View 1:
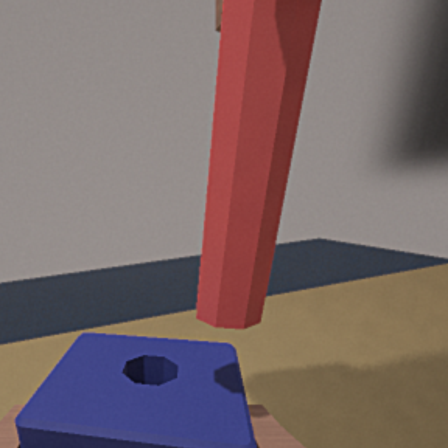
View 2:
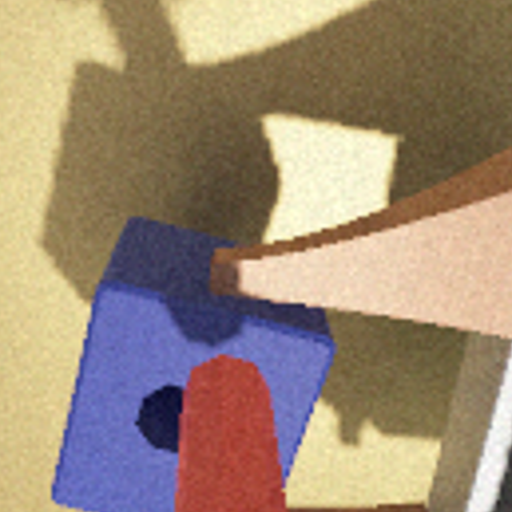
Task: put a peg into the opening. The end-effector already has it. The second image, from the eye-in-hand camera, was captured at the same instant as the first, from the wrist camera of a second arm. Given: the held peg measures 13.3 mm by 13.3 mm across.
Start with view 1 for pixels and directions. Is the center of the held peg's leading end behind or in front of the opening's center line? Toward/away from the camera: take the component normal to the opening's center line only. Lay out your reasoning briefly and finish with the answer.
View 1: leading end at (227, 315), opening at (150, 369)
View 2: leading end at (226, 393), opening at (175, 419)
Let g be the gap along the axis, d the offset away from view 1's camera, and s the offset to the right in view 1
s ≈ 17.3 mm
In view 1 it looks 12.1 mm out along the axis: 0.85 g + 0.53 d - 0.06 s = 12.1
In view 2 it looks 7.7 mm across the axis (right is positive): -0.99 d + 0.13 s = 7.7
Solving: g = 18.9 mm, d = -5.5 mm
Answer: In front
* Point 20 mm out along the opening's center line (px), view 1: (151, 298)
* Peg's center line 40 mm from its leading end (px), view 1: (257, 88)
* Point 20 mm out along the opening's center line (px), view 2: (168, 474)
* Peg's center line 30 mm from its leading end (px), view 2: (229, 495)
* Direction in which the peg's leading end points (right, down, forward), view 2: [0.03, -0.44, 0.90]
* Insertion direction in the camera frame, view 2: [0.04, -0.43, 0.90]
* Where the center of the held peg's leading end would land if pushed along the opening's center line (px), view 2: (226, 348)
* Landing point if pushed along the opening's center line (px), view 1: (217, 387)
